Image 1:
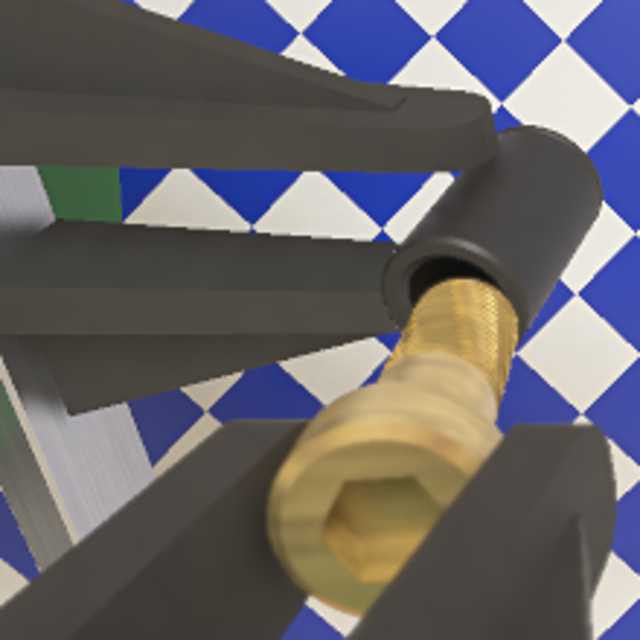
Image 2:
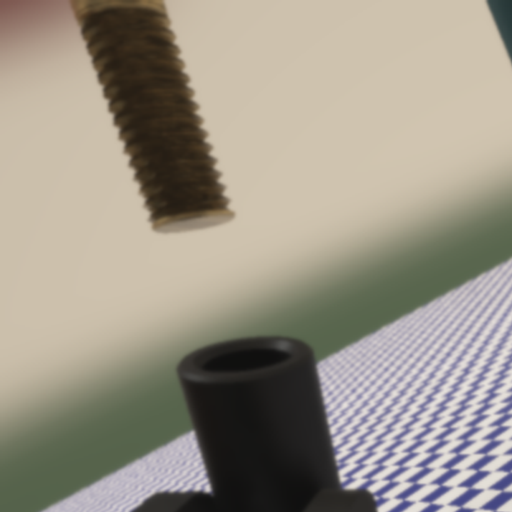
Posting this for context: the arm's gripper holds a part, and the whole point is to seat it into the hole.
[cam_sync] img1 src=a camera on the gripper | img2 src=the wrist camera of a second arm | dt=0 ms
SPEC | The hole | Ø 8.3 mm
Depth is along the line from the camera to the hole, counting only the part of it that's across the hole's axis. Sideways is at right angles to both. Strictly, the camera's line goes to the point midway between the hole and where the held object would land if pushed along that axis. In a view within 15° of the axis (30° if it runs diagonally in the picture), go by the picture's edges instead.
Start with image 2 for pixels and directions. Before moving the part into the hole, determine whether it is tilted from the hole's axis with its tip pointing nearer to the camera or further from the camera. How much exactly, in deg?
18.8° nearer
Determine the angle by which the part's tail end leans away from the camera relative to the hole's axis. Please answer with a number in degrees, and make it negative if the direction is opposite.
18.8
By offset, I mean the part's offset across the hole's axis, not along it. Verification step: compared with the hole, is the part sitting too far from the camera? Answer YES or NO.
YES
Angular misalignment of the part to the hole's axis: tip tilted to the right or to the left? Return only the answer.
Right
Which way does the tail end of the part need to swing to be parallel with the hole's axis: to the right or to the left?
Right
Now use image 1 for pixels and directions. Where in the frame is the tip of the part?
(466, 325)
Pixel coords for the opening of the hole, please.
(453, 304)
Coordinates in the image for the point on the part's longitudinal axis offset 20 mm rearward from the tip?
(433, 411)
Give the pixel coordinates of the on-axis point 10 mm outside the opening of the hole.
(410, 363)
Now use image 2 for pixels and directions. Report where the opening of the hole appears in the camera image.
(245, 355)
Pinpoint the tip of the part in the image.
(195, 224)
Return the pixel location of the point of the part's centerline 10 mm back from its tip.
(158, 118)
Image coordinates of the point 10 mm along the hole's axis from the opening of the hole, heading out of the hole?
(220, 253)
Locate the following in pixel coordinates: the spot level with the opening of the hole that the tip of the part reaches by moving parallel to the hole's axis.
(223, 336)
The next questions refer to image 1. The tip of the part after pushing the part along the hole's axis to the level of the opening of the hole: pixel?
(512, 258)
